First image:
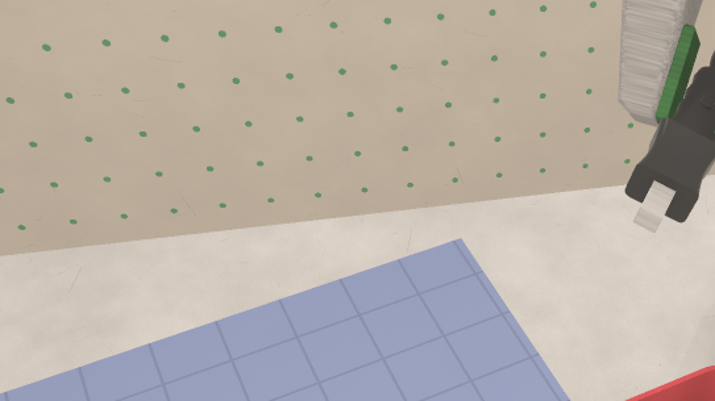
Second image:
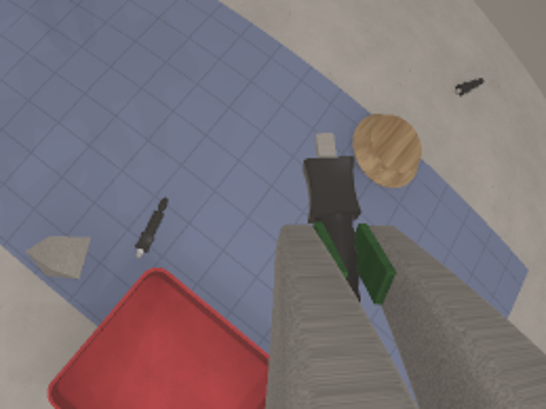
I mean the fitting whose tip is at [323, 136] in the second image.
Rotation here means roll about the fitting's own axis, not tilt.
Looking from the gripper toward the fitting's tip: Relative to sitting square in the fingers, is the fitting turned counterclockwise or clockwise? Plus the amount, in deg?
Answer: 16 degrees counterclockwise
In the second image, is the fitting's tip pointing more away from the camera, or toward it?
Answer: Away
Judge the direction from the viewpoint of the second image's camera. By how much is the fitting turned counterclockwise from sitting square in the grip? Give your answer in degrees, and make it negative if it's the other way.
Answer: 16
